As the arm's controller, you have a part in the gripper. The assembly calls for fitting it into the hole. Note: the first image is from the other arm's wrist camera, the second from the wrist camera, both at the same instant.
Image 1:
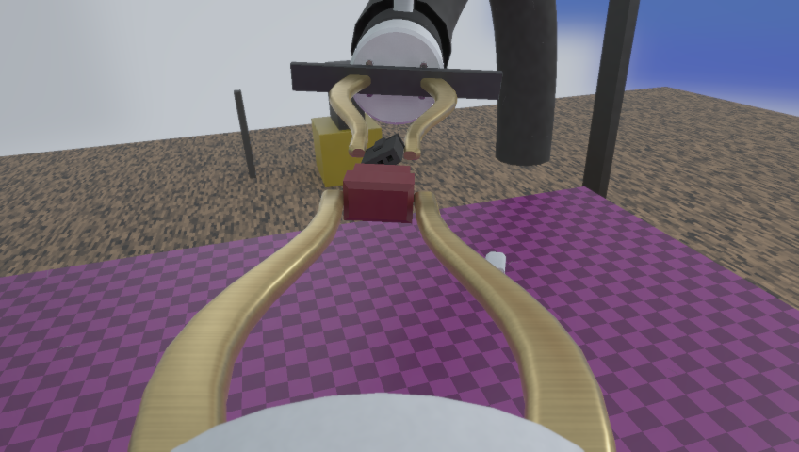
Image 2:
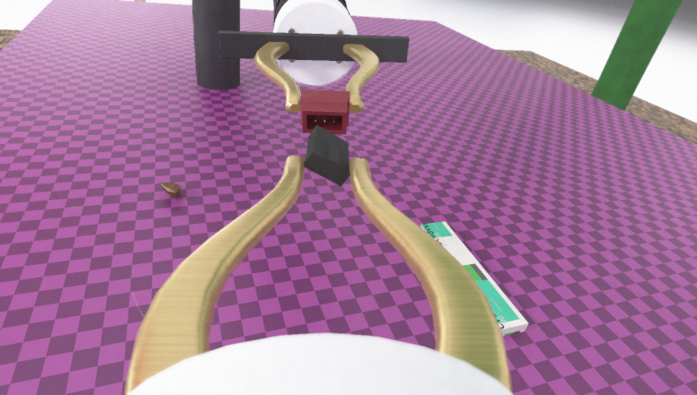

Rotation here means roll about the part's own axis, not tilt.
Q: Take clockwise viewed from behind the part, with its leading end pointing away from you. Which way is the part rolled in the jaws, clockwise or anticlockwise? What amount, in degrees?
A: Clockwise, 31°

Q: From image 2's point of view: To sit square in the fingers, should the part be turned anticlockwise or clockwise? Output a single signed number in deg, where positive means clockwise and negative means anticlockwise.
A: -31

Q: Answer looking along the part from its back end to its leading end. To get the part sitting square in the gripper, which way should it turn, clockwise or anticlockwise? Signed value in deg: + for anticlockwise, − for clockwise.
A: +31

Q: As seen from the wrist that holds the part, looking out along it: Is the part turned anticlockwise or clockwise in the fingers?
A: Clockwise
